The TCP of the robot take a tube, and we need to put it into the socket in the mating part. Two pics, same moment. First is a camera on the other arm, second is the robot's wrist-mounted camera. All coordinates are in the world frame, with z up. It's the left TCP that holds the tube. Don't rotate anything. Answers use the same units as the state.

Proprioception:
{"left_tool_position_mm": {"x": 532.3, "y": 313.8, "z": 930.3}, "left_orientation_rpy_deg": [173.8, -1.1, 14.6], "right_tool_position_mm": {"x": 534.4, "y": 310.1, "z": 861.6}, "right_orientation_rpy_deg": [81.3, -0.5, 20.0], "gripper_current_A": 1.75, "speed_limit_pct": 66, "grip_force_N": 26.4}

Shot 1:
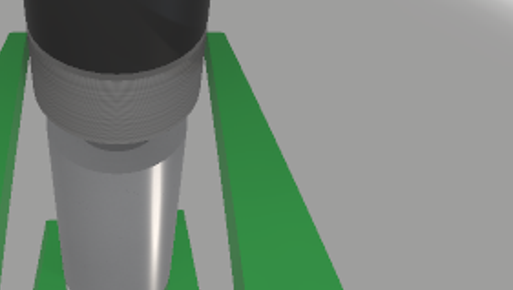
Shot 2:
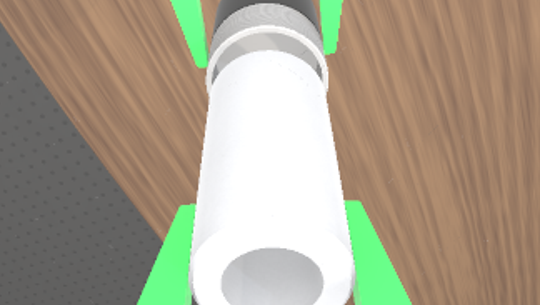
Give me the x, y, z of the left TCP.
{"x": 532.3, "y": 313.8, "z": 930.3}

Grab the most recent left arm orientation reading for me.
[173.8, -1.1, 14.6]
